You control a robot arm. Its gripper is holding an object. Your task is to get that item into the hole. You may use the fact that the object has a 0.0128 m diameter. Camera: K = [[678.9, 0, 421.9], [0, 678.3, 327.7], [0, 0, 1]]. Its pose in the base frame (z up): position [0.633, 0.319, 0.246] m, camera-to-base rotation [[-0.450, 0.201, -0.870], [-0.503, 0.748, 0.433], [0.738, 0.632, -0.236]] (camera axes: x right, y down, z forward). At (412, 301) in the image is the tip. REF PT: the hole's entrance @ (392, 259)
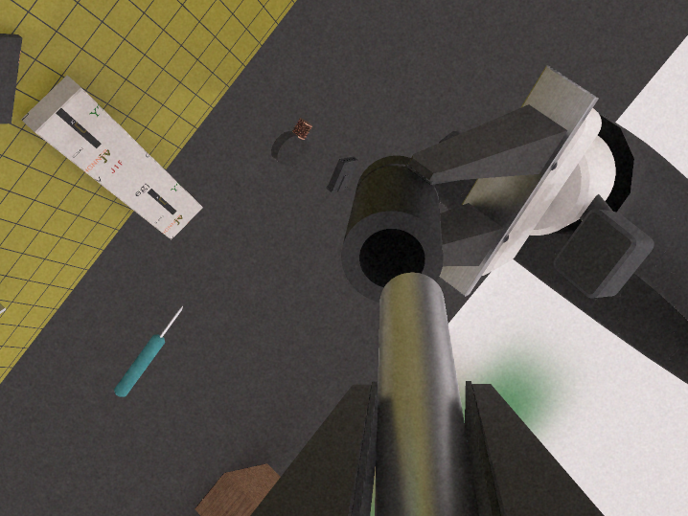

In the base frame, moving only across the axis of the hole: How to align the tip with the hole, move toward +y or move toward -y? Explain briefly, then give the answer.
Move to the right ≈ -4.7 mm, along [-0.47, -0.45, 0.76]
Move further from the camera ≈ 1.1 mm, along [-0.24, 0.89, 0.38]
y: -4.7 × -0.45 + 1.1 × 0.89 = 3.1 mm
So: +y

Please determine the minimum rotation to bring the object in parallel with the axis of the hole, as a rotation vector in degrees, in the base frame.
[-1, 1, 2]

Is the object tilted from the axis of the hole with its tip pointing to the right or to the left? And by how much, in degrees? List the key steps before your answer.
Tip at (412, 301)
50 mm back along its center line: (423, 465)
If it were straight, that would be at (408, 474)
The difference has a component of 13.6 px to the right
At about 7.38 px/mm, that's 13.6 / 7.38 = 1.8 mm
Its back end leans asin(1.8 / 50) = 2° that way, so its tip points to the left
So: 2° left

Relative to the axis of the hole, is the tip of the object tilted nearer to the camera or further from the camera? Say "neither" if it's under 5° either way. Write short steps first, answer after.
If it were straight, the object would be seen about 28° from end-on
It's seen about 26° from end-on
Its back end leans 28 - 26 = 2° nearer to the camera, so its tip points further from the camera
So: neither

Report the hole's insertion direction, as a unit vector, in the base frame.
[-0.85, 0.00, -0.53]

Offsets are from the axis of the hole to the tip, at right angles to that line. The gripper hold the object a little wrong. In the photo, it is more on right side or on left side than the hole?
Right side

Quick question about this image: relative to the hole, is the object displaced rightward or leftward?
It's displaced rightward.

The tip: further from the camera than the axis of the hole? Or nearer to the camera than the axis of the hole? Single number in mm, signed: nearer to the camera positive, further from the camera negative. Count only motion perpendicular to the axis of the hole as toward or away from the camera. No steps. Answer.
1.1

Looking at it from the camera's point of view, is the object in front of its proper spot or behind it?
front

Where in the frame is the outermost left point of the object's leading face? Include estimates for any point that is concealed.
(380, 300)

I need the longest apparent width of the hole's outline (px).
66

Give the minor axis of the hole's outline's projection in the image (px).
60

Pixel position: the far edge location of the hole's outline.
(391, 288)

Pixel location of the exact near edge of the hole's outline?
(393, 228)

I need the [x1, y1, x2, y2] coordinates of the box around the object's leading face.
[380, 272, 443, 329]

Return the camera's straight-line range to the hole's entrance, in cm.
15.6 cm

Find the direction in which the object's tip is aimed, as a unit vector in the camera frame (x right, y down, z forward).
[-0.04, -0.48, 0.88]

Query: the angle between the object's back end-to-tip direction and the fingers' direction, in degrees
11

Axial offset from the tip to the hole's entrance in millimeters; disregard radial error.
22.2 mm

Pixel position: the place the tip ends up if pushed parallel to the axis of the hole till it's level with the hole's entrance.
(412, 256)

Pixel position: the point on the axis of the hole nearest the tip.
(388, 305)
